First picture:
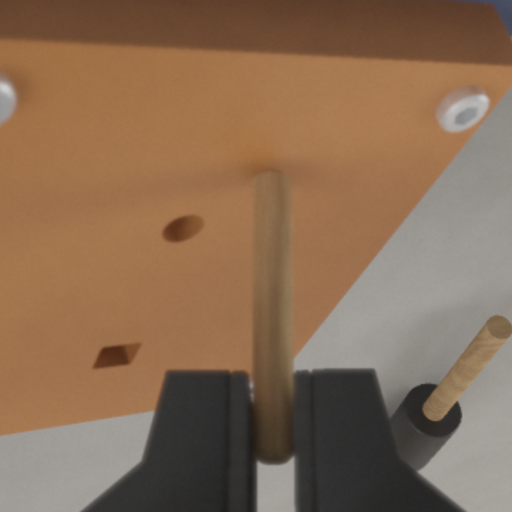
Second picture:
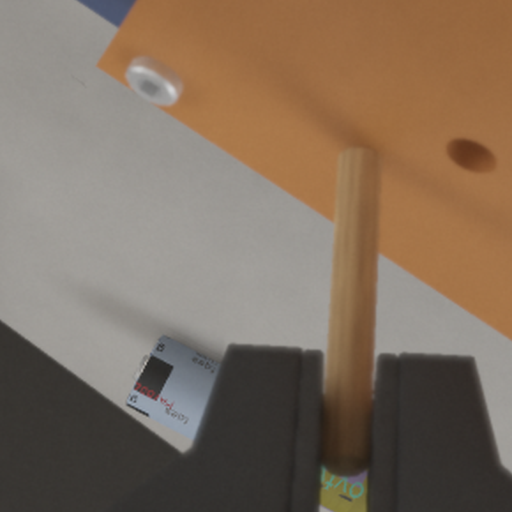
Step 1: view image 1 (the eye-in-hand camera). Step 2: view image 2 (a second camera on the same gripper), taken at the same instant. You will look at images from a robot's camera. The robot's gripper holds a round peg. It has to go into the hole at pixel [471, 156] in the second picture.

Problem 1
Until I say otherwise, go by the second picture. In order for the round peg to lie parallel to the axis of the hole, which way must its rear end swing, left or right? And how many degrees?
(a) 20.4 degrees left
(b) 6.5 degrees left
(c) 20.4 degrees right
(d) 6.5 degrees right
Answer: a
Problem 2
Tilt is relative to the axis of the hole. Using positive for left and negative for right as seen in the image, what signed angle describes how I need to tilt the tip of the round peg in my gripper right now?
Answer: -20.4°
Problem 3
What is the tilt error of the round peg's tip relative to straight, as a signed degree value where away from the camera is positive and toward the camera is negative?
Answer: +4.9°
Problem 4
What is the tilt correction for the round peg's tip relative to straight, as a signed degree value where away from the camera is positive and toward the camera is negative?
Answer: -4.9°
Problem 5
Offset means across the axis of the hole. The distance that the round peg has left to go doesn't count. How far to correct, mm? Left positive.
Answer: -9.1 mm
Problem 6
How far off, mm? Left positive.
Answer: 9.1 mm
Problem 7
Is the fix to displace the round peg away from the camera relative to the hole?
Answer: No
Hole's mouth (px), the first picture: (183, 228)
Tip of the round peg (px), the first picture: (271, 176)
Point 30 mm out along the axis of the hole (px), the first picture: (283, 474)
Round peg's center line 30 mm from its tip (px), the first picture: (273, 449)
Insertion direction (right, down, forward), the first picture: [-0.38, -0.90, 0.24]
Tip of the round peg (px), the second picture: (360, 153)
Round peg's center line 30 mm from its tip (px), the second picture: (345, 458)
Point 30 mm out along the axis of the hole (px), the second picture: (334, 451)
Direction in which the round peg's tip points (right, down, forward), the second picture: [0.06, -0.89, 0.46]
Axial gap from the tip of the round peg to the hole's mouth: 0.0007 m
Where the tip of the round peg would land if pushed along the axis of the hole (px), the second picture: (363, 148)
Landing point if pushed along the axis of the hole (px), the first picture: (269, 171)
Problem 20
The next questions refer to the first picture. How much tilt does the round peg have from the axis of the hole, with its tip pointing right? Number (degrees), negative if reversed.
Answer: 20.8
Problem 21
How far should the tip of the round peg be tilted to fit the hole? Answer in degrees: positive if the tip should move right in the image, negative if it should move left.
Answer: -20.8°
